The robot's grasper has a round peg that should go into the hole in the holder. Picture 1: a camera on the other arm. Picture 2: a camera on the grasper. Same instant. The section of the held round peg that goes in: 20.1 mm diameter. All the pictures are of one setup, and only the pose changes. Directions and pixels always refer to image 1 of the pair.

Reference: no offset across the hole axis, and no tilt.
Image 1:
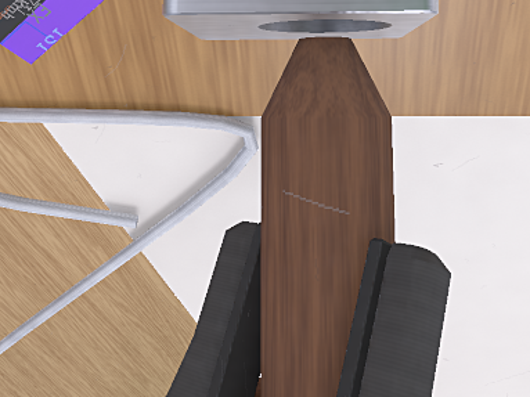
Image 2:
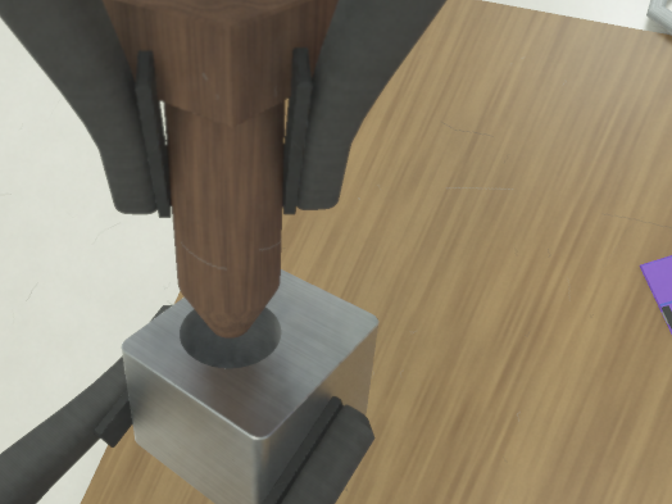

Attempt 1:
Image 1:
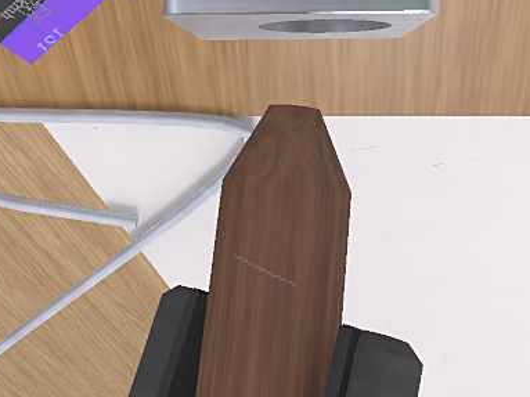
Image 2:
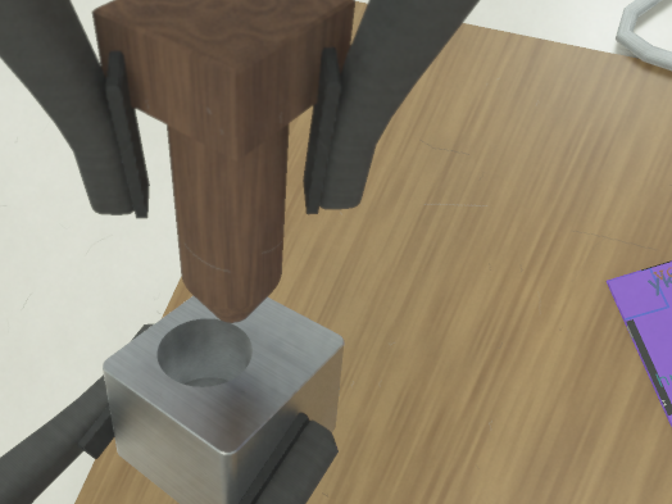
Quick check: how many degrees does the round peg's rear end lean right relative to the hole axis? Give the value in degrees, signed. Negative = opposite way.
-6
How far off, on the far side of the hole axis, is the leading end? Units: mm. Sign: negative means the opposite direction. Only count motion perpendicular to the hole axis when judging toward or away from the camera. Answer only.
4.0
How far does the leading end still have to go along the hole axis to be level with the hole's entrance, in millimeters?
12.6 mm

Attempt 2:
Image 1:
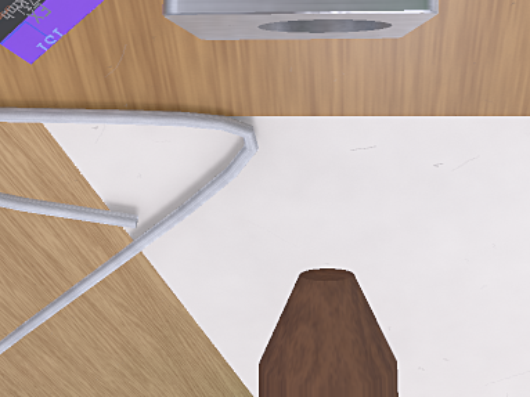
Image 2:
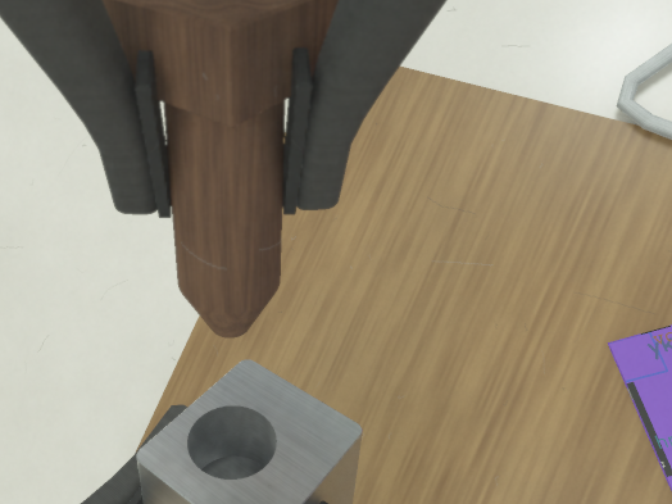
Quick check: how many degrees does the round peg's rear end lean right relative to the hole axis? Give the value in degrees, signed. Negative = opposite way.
0
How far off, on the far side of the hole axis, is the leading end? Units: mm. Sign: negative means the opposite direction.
0.1
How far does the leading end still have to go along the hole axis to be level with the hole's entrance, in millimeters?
36.9 mm

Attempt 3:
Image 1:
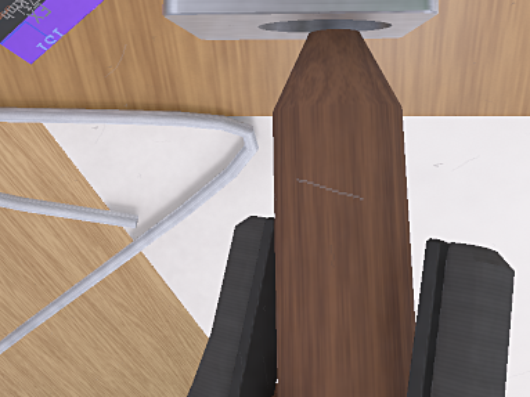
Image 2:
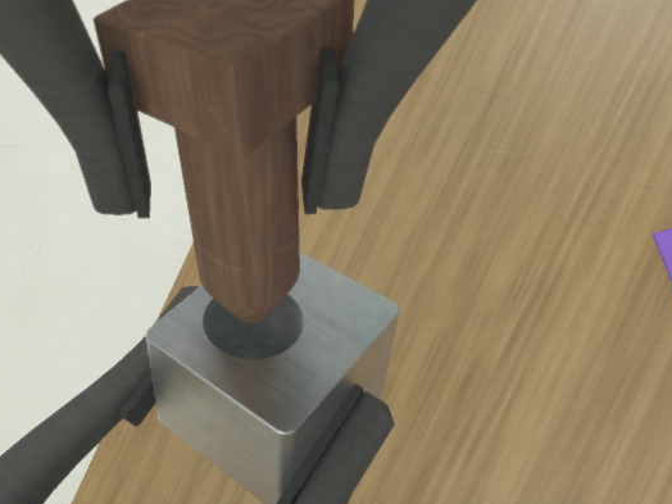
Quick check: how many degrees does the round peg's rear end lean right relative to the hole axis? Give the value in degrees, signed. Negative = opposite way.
1
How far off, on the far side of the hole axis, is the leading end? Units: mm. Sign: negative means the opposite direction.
1.9
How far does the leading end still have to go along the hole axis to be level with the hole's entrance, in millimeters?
0.9 mm
